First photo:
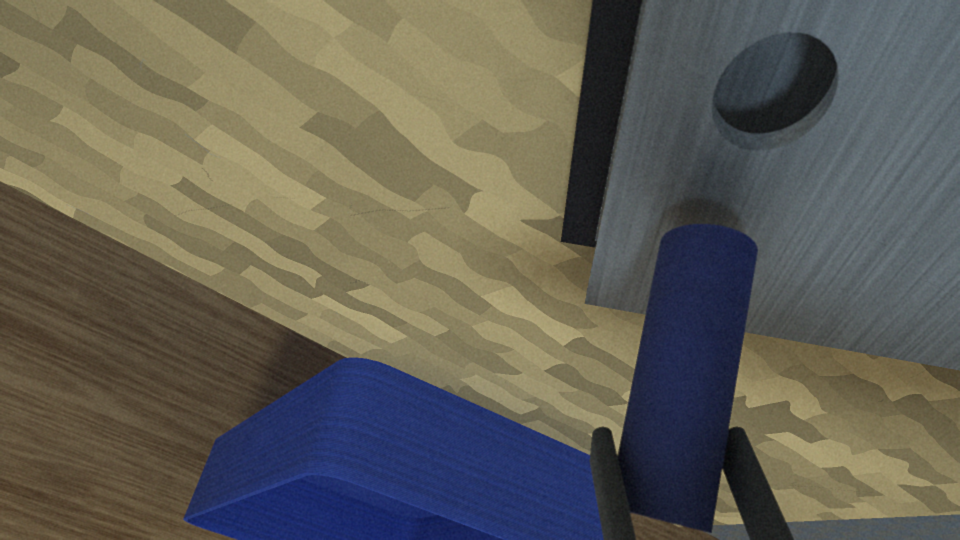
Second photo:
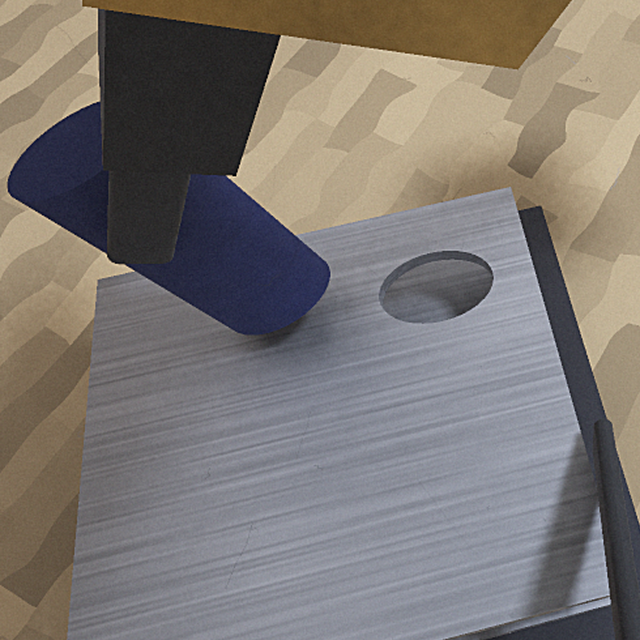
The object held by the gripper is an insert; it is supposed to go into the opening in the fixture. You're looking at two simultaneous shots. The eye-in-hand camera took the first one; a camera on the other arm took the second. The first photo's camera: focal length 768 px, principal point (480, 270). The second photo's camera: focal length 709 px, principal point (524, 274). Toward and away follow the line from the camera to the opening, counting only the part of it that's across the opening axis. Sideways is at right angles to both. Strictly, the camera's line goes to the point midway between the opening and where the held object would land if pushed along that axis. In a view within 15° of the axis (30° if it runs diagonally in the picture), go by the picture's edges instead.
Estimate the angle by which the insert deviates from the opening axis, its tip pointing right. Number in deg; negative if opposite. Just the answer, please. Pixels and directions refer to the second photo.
14

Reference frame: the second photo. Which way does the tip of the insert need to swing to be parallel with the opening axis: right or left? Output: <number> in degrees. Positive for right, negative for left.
-14
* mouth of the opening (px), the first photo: (772, 96)
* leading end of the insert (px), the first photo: (707, 248)
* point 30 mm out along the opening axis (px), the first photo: (768, 259)
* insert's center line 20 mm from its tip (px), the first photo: (688, 354)
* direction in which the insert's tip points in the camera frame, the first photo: [0.24, -0.94, 0.26]
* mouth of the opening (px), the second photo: (436, 286)
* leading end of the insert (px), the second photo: (277, 293)
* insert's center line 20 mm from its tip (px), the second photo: (209, 244)
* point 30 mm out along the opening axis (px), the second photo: (408, 203)
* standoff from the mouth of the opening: 7.9 mm
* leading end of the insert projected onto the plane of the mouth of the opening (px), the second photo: (290, 311)
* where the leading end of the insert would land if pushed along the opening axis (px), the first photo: (709, 214)
